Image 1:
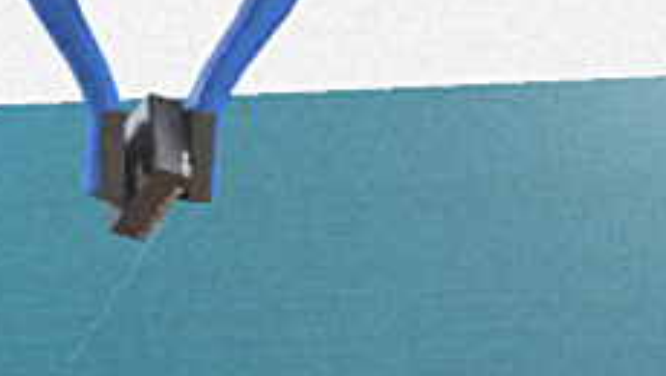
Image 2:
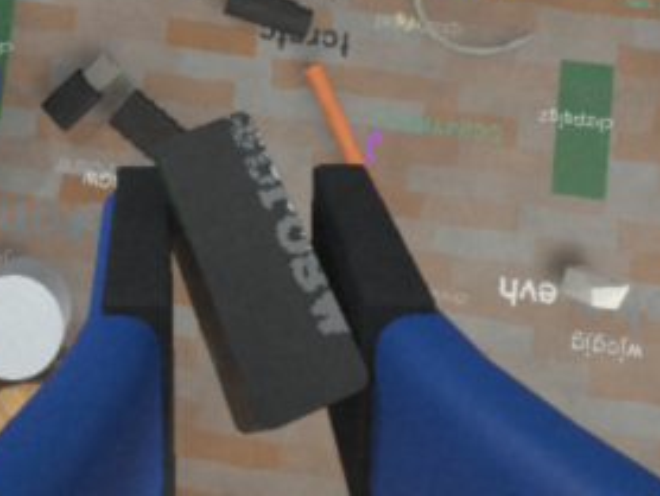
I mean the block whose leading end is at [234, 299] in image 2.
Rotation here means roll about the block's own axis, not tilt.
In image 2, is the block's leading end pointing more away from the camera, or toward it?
away

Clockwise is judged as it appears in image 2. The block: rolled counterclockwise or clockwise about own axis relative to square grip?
counterclockwise

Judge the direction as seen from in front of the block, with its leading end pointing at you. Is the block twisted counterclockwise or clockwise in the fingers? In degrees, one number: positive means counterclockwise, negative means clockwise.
-20

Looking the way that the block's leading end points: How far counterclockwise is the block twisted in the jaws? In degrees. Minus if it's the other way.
20

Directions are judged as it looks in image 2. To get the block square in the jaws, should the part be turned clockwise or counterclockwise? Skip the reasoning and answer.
clockwise
